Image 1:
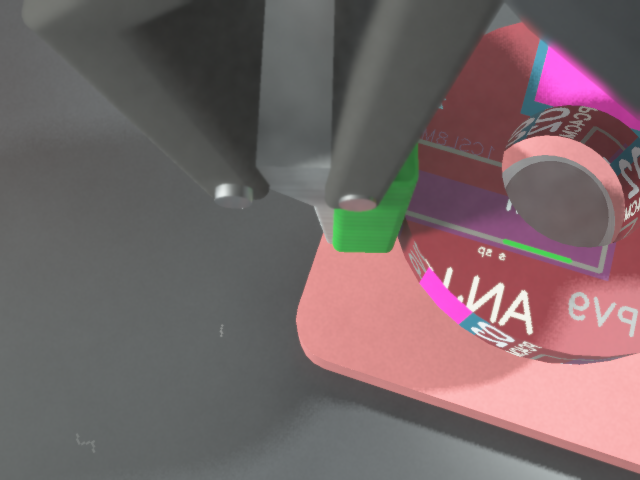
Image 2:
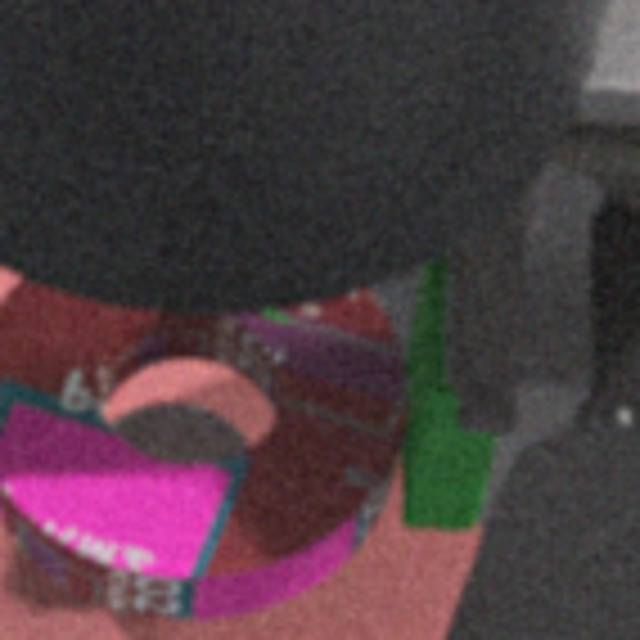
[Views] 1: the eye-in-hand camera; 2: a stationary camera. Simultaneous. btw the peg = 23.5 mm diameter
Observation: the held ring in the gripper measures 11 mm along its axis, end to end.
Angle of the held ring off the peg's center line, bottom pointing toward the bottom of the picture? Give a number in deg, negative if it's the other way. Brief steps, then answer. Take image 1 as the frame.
Bottom at [554, 198]
10 mm back along its center line: [576, 176]
If it were straight, that would be at [576, 178]
The difference has a component of 1.4 px toward the top of the picture
At about 5.97 px/mm, that's 1.4 / 5.97 = 0.2 mm
Its tail end leans asin(0.2 / 10) = 1° that way, so its bottom points toward the bottom of the picture
Answer: 1
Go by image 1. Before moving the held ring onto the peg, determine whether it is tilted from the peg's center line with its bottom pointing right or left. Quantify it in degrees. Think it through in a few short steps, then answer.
Bottom at [554, 198]
10 mm back along its center line: [576, 176]
If it were straight, that would be at [576, 178]
The difference has a component of 0.3 px left
At about 6.32 px/mm, that's 0.3 / 6.32 = 0.0 mm
Its tail end leans asin(0.0 / 10) = 0° that way
Answer: 0°
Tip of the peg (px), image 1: [555, 210]
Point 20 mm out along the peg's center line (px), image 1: [599, 170]
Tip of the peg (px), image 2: [171, 463]
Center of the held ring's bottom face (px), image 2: [189, 435]
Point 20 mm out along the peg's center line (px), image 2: [172, 375]
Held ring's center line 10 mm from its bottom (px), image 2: [190, 392]
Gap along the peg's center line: 6.7 mm
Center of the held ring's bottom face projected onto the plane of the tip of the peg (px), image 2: [188, 463]
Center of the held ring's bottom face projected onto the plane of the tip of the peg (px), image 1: [542, 210]
